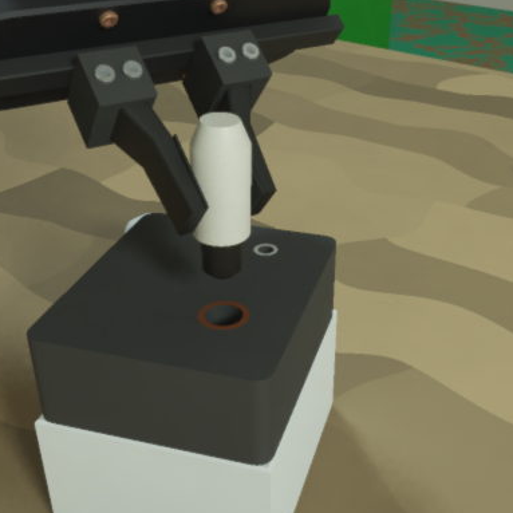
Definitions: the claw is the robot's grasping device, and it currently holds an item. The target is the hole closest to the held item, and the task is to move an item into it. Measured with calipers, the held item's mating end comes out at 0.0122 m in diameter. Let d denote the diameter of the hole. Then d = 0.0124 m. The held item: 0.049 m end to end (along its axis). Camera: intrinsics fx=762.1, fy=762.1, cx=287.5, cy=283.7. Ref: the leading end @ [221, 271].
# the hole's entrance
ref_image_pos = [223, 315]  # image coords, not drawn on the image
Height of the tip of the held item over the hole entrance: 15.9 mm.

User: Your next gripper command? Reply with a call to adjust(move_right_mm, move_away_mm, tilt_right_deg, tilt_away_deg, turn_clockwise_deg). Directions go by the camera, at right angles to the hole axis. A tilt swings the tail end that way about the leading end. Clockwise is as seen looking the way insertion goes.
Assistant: adjust(0.0, 0.0, -1, 3, 0)
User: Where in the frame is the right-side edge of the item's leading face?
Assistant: [235, 271]
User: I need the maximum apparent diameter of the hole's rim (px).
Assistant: 39 px
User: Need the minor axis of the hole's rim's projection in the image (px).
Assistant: 22 px
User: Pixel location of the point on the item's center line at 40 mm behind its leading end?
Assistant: [220, 149]
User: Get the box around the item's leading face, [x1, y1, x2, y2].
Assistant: [208, 264, 235, 279]
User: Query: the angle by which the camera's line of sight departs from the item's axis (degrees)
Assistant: 57°
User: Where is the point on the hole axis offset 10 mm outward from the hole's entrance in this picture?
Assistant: [222, 288]
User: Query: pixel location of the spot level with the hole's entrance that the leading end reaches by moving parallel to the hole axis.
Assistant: [223, 315]
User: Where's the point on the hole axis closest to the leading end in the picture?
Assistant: [222, 271]
